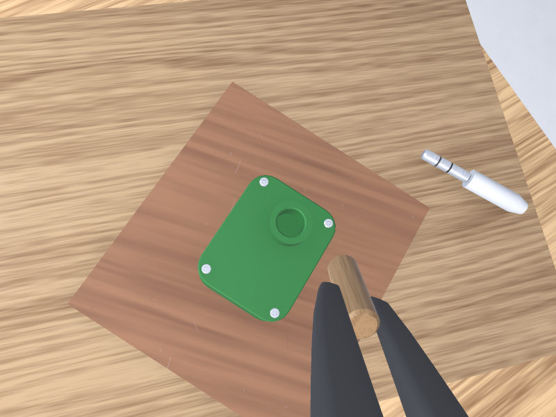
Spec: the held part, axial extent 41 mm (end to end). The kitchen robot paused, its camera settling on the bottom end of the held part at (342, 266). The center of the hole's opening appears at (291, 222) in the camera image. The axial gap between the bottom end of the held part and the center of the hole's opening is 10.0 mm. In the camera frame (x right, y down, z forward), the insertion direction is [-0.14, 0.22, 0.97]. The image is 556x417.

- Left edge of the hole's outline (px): (277, 221)
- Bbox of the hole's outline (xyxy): [277, 208, 305, 236]
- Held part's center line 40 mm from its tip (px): (361, 323)
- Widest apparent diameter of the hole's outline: 28 px
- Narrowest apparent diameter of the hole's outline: 27 px
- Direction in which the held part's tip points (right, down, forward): [-0.02, -0.38, 0.92]
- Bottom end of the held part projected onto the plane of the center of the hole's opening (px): (335, 268)
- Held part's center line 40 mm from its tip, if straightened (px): (375, 255)

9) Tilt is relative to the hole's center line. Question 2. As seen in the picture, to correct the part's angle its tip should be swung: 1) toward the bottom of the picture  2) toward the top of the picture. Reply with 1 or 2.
1

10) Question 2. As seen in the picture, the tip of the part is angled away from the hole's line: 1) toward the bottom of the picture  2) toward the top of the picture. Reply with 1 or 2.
2

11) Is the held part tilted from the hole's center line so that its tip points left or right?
Right

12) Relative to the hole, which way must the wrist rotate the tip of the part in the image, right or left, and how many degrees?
Left, 5 degrees

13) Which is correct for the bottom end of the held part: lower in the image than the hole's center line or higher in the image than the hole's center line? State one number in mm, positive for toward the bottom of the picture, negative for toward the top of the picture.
21.1

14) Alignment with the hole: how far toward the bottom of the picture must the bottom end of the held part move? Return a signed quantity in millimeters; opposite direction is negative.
-21.1
